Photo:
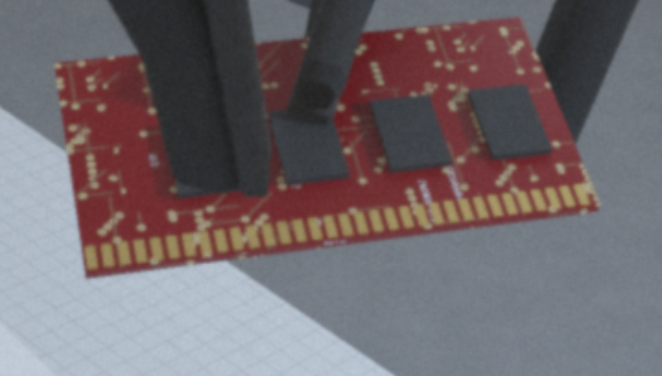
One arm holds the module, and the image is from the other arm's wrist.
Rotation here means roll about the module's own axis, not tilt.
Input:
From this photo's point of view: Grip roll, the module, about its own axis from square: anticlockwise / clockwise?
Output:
Anticlockwise

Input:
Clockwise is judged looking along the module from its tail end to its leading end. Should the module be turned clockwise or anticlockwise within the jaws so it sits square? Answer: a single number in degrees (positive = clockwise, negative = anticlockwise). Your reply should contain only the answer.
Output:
-14

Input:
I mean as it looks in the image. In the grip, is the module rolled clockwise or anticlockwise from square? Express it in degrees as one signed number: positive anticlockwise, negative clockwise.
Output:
14

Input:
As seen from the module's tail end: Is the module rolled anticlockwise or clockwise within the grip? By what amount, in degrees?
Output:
Clockwise, 14°
